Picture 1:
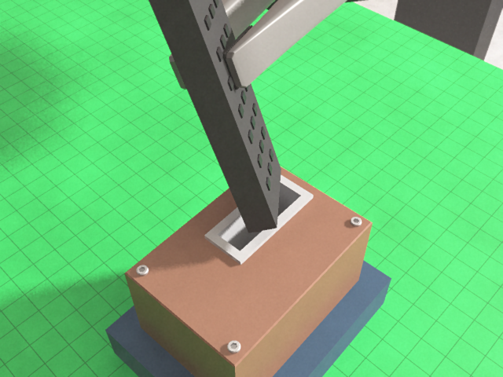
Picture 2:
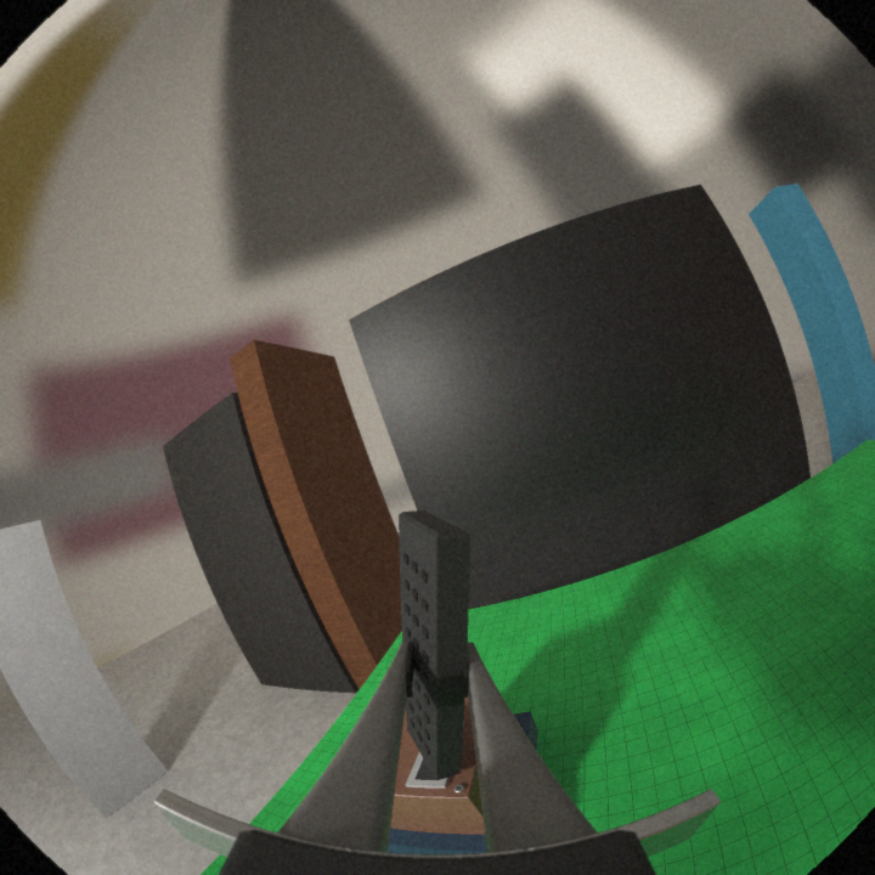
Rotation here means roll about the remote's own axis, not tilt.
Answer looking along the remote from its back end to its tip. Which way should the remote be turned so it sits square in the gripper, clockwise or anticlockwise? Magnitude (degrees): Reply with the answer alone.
Clockwise, 23.5°
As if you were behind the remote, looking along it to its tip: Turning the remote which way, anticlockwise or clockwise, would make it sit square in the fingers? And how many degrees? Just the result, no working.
Clockwise, 23.5°
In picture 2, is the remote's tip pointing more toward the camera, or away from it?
Away
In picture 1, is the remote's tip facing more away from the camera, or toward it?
Away
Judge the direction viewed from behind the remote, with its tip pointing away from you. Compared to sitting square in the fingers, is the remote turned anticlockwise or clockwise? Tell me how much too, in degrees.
Anticlockwise, 23.5°
